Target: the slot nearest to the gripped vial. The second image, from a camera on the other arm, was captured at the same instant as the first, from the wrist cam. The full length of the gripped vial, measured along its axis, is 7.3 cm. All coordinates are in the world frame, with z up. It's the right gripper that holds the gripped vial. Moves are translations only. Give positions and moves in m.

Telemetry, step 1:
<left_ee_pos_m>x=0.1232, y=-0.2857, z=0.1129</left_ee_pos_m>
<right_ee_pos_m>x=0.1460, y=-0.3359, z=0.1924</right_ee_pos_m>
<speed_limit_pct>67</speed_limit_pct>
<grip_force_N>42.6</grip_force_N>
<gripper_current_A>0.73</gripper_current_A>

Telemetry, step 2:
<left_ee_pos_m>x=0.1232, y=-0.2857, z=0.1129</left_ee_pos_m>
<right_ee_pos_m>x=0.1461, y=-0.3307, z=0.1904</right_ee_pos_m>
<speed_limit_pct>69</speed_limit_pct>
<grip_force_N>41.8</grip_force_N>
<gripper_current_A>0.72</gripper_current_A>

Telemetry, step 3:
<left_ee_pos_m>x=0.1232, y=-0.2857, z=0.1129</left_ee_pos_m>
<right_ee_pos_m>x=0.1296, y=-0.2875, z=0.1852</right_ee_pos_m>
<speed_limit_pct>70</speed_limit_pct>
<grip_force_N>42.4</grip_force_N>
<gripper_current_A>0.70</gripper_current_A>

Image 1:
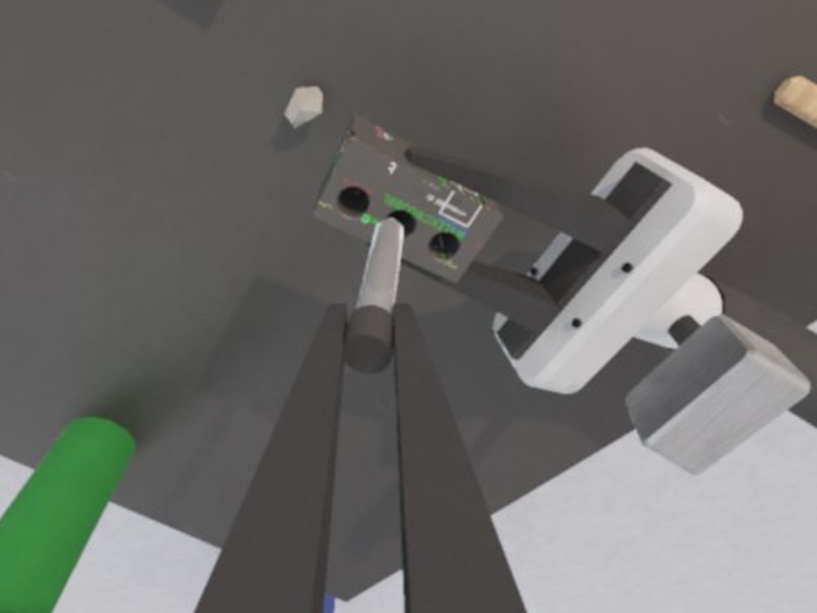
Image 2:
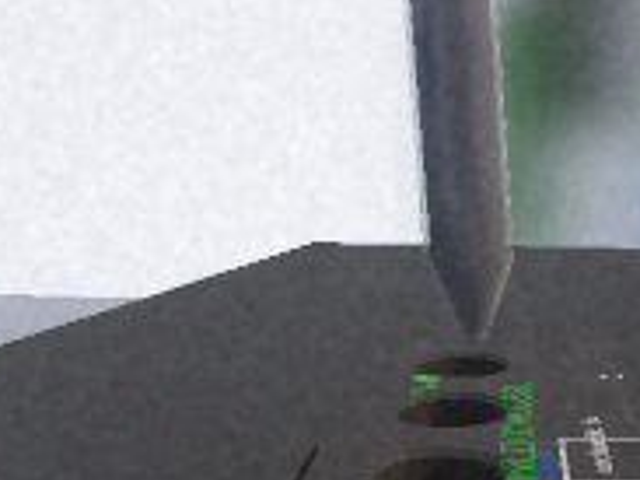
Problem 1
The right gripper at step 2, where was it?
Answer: x=0.1461, y=-0.3307, z=0.1904
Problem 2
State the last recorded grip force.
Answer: 42.4 N
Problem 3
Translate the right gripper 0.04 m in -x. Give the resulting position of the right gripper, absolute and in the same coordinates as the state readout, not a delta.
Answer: x=0.0896, y=-0.2875, z=0.1852
